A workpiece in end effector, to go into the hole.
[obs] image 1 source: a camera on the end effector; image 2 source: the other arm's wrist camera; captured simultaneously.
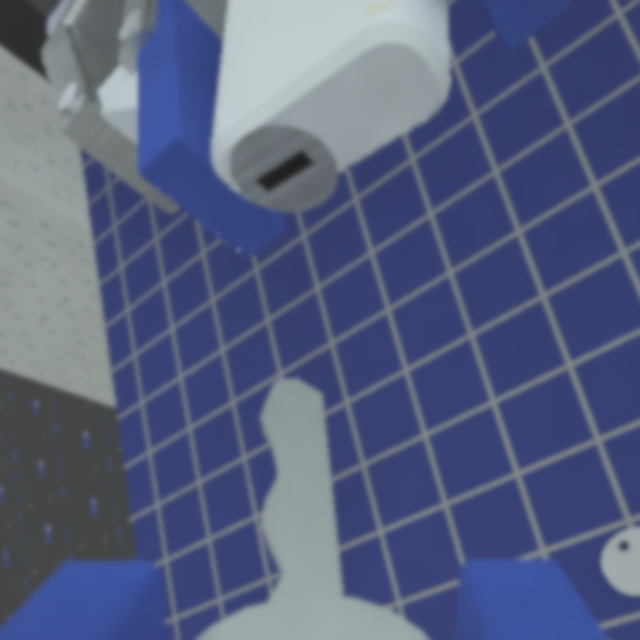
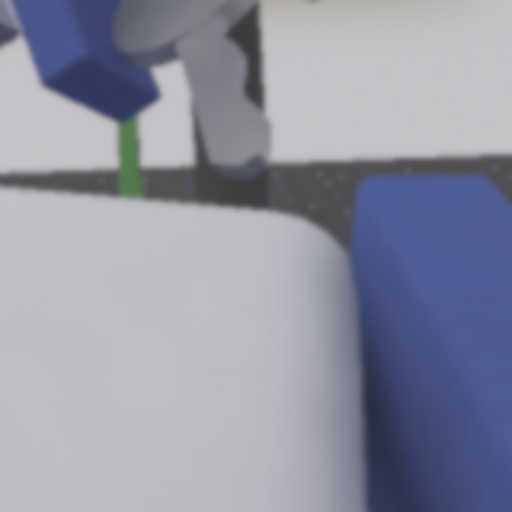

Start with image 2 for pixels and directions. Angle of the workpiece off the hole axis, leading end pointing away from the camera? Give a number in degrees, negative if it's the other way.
+9
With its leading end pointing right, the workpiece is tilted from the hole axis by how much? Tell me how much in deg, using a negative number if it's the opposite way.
+19
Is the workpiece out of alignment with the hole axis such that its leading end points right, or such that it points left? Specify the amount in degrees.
19° right
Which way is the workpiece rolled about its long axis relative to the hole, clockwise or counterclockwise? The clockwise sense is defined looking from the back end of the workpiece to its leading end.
Clockwise
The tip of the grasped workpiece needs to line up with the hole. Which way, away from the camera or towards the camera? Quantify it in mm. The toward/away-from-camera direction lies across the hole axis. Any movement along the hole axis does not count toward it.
2.3 mm towards
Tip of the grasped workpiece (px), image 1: (287, 386)
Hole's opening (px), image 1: (284, 171)
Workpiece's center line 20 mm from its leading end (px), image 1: (295, 523)
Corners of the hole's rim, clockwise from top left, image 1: (254, 180), (301, 149), (315, 162), (267, 192)
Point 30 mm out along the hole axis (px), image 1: (270, 380)
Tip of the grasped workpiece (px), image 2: (254, 165)
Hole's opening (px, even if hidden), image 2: (226, 307)
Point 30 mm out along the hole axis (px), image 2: (261, 144)
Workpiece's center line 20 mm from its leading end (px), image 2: (218, 68)
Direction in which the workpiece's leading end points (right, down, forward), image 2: [0.09, 0.53, -0.84]
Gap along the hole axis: 29.9 mm
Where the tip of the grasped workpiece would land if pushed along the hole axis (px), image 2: (216, 335)
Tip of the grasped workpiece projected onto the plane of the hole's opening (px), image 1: (299, 180)
